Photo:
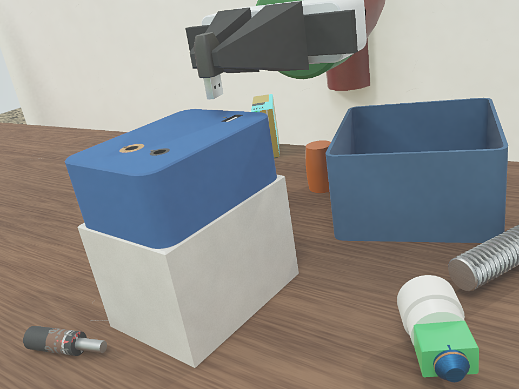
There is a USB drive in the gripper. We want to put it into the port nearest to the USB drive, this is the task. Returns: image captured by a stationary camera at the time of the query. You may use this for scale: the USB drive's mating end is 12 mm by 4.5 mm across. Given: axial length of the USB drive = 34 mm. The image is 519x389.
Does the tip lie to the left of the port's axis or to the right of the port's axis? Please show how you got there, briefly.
Tip at (215, 96), port at (232, 118)
Gap along the axis ≈ 13.0 mm
Pushed straight in, it lands at (219, 119)
Its miss has a component of 12.4 px to the left
Scale that way ≈ 1.77 px/mm
Offset = 12.4 / 1.77 = 7.0 mm
Final answer: left

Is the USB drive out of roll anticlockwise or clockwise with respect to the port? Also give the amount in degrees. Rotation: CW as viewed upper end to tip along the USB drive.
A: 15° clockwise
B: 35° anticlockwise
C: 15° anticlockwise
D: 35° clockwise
C

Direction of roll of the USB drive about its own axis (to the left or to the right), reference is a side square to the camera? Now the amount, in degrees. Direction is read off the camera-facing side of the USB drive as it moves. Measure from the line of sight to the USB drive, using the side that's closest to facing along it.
30° left

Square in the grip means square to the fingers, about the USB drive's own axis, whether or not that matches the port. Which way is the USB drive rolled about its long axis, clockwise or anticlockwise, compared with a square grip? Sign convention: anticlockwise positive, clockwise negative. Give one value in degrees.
8

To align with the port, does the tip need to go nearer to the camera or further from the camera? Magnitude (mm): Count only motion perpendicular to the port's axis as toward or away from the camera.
3.2 mm nearer

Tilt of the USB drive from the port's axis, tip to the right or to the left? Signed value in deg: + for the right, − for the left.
-1
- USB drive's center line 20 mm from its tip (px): (209, 60)
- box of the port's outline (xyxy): [221, 114, 242, 121]
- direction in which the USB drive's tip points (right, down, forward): [0.14, 0.91, 0.39]
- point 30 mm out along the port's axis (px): (222, 64)
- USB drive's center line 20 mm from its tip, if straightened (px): (208, 60)
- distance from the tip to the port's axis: 7.7 mm
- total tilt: 1°
